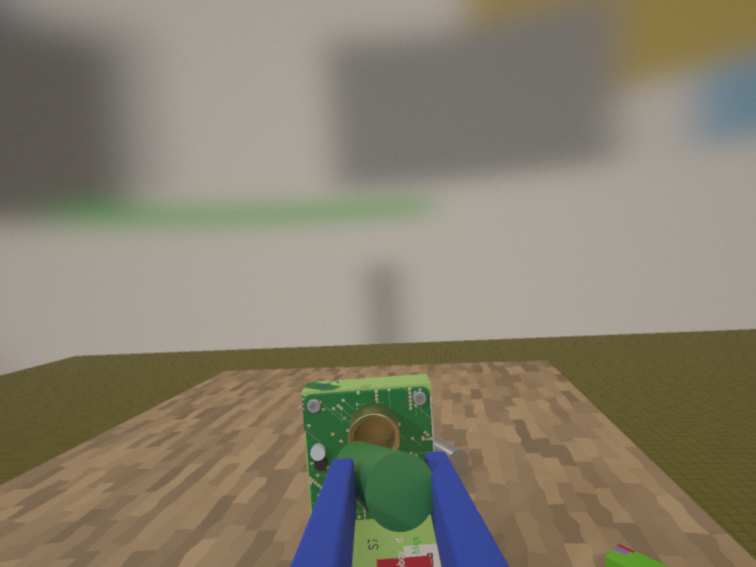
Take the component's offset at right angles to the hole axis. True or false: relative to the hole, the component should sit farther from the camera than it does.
False
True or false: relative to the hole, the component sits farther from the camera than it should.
True
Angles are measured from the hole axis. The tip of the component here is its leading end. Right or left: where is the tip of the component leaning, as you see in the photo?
left
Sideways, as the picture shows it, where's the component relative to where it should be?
Too far left
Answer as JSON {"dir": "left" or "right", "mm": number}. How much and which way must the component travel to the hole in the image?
{"dir": "right", "mm": 6.8}
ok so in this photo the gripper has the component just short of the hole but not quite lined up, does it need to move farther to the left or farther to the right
farther to the right
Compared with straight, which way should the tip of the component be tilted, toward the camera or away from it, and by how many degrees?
Toward the camera, 21°
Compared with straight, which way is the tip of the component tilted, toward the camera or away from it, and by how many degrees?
Away from the camera, 21°
